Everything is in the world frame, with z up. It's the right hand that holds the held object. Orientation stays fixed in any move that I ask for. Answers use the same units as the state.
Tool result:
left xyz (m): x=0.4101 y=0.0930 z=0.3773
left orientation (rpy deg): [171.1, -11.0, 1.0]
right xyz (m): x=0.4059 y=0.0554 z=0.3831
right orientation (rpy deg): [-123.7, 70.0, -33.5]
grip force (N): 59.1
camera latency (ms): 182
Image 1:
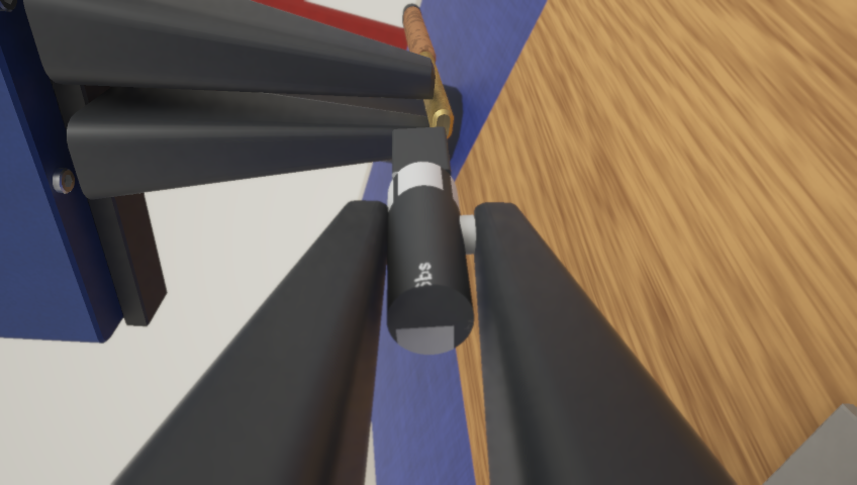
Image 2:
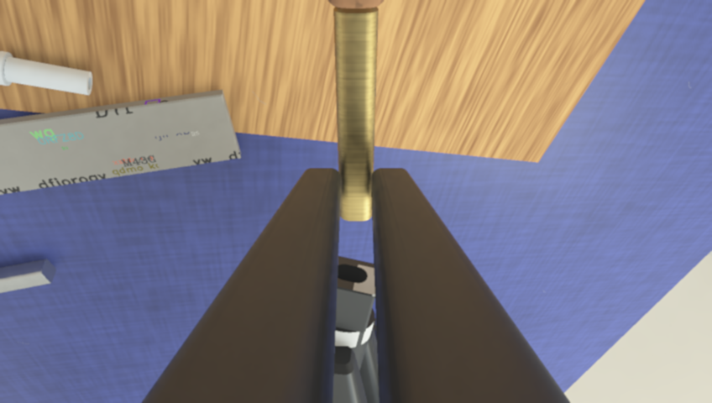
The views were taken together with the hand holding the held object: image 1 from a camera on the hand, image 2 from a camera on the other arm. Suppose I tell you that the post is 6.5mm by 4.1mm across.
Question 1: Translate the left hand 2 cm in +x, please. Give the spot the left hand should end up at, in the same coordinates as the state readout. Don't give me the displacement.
x=0.4301 y=0.0930 z=0.3773
